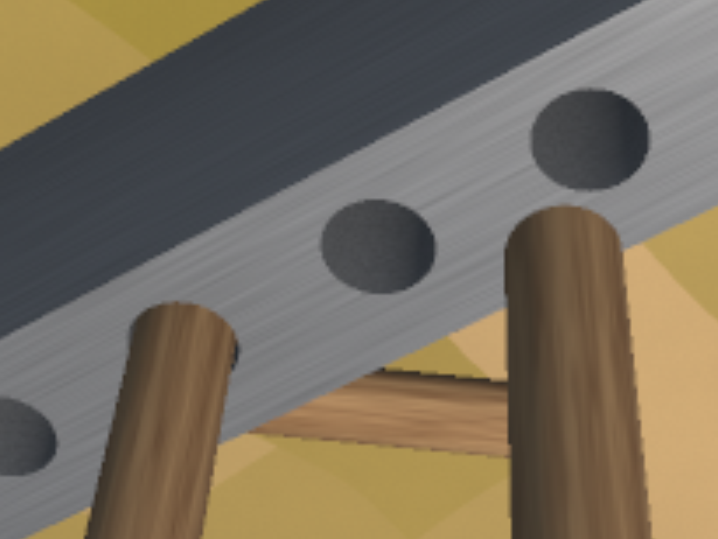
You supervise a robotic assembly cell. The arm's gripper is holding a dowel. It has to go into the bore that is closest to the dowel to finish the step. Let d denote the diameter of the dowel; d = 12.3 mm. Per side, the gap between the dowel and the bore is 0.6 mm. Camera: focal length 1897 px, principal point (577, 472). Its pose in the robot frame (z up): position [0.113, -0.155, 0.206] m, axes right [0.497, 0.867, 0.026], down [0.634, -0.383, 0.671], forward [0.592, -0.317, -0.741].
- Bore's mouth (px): (590, 141)
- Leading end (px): (563, 254)
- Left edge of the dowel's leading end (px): (504, 258)
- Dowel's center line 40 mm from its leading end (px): (580, 518)
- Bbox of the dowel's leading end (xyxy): [504, 205, 622, 302]
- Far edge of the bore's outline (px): (592, 191)
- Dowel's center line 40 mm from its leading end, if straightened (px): (572, 520)
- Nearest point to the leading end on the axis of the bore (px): (596, 256)
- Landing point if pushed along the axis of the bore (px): (559, 139)
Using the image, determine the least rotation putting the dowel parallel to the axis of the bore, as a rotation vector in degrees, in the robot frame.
[1, 0, 0]
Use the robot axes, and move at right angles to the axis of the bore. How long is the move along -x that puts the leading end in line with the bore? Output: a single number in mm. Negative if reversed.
-1.9
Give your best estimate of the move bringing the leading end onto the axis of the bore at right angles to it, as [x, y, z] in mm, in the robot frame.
[1.9, 2.9, 0.0]
